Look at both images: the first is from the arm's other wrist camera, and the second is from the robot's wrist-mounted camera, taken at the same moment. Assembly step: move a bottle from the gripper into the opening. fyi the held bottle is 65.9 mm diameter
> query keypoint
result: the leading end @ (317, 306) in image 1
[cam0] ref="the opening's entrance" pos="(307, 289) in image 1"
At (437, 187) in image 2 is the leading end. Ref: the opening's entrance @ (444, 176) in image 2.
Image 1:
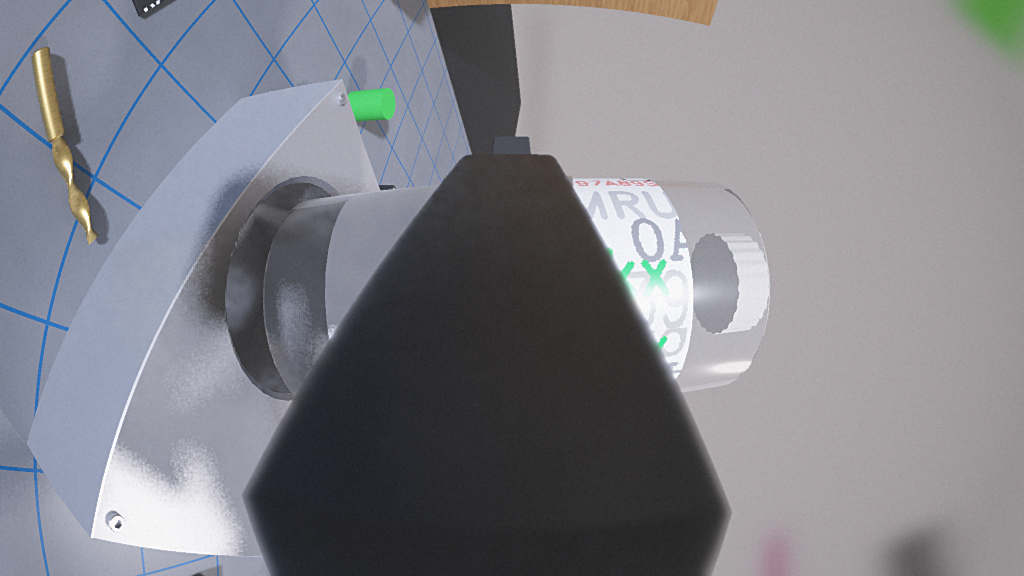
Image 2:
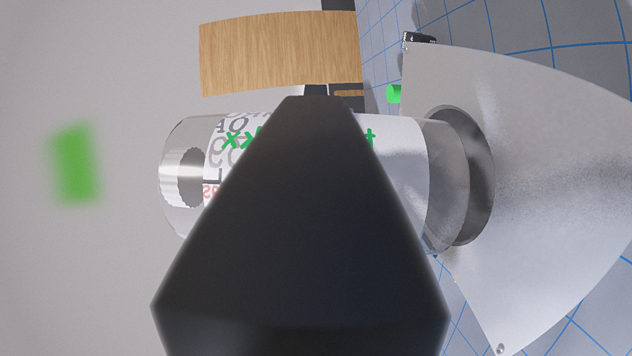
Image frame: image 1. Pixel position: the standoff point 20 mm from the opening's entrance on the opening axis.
(357, 296)
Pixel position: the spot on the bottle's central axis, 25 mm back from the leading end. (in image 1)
(391, 302)
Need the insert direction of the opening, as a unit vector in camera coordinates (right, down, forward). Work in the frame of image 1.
[-0.99, -0.10, 0.12]
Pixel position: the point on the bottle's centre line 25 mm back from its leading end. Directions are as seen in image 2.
(390, 185)
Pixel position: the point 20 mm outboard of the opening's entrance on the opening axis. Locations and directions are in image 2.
(412, 180)
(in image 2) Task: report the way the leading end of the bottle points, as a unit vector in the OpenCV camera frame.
[1.00, 0.04, -0.07]
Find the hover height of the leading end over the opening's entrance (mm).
8 mm
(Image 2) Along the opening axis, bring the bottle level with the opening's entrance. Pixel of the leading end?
(450, 185)
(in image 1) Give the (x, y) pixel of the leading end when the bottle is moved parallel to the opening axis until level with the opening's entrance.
(297, 303)
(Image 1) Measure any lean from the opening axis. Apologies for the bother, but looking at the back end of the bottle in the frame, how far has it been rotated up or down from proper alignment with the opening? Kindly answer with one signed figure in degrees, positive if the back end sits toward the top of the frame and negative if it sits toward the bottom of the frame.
+10°
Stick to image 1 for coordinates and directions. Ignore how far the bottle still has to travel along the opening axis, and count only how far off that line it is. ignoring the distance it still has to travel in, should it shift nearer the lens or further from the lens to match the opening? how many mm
further from the lens, 4 mm
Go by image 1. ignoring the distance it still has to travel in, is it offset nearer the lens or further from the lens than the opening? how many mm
nearer the lens, 4 mm
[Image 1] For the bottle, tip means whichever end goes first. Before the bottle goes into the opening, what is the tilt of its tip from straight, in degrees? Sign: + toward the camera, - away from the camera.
+8°
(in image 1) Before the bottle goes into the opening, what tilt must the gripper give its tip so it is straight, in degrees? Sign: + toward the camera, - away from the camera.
-8°
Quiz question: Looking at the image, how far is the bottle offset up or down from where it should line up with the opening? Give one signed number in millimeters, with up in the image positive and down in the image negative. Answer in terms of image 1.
-5 mm
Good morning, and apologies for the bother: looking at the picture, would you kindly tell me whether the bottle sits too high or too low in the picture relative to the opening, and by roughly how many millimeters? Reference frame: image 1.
Too low, by 5 mm
